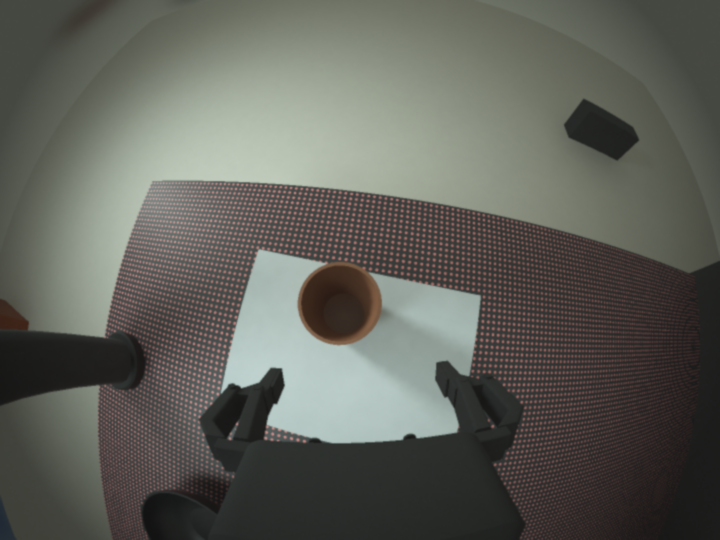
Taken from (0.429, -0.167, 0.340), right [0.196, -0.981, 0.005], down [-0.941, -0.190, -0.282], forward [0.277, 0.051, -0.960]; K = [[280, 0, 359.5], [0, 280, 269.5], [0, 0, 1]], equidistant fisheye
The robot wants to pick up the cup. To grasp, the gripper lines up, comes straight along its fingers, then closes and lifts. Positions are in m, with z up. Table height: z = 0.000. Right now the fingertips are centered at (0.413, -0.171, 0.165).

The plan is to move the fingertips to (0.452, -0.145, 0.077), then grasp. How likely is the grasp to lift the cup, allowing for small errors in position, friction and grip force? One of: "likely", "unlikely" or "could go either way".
could go either way

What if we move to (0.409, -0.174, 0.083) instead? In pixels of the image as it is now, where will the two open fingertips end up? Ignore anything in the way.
(310, 373) and (414, 369)

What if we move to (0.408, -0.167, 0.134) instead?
(288, 378) and (418, 373)

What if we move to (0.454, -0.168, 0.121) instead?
(306, 320) and (426, 315)

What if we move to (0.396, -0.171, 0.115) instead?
(296, 390) and (414, 386)
